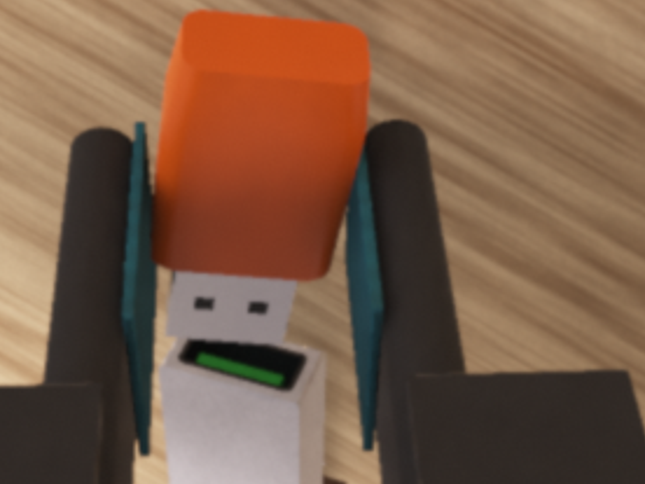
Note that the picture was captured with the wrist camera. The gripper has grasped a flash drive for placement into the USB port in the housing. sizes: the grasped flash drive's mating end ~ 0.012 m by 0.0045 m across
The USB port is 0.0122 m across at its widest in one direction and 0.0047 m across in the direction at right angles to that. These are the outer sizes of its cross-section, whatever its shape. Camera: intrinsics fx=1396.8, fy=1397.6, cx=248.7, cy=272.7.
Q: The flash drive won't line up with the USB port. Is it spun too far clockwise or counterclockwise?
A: It's spun 22° too far counterclockwise.

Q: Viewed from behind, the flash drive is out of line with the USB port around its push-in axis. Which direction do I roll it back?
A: Clockwise

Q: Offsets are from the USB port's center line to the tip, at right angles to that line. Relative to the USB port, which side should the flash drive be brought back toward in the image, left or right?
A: Right

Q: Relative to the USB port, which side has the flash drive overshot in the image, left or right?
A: Left

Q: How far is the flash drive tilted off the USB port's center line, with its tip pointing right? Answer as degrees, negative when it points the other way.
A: -9

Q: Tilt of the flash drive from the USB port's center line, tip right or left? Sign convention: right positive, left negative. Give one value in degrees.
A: -9

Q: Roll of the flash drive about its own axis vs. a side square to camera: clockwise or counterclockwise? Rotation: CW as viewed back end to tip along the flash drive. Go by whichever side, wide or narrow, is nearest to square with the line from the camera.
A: Counterclockwise

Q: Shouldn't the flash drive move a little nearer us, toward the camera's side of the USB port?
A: No

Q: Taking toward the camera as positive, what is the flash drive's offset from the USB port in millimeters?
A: 3.9 mm

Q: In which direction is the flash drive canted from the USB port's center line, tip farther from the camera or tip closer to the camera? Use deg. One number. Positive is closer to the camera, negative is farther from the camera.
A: -4
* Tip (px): (224, 325)
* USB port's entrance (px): (242, 358)
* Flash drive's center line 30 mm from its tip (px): (265, 101)
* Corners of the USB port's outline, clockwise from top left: (198, 328), (303, 357), (288, 389), (181, 359)
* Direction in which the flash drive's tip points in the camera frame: [-0.13, 0.66, 0.74]
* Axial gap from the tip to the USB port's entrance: 9.4 mm
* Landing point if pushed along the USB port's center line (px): (227, 386)
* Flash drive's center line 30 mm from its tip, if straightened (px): (212, 86)
